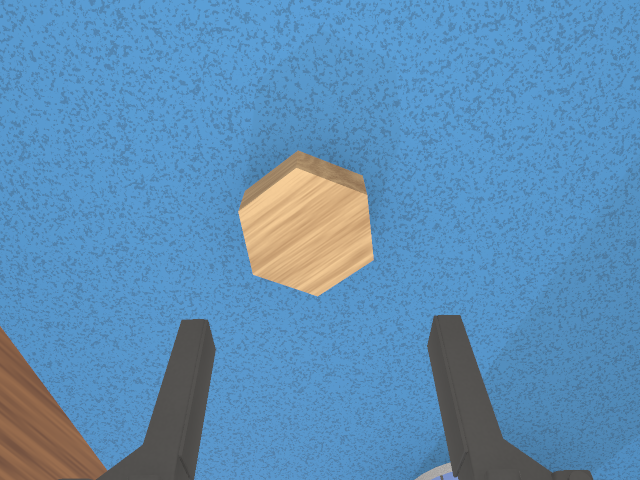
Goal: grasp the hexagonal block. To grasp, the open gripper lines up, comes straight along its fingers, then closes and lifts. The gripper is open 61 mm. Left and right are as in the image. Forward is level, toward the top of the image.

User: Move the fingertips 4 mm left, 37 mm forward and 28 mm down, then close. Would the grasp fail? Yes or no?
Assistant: Yes

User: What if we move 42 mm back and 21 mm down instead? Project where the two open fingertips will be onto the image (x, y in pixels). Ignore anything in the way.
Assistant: (234, 391) and (406, 388)

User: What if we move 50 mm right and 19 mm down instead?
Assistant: (382, 296) and (576, 292)

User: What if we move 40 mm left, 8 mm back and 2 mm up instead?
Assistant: (73, 362) and (289, 358)

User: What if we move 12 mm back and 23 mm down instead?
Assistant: (228, 320) and (412, 317)
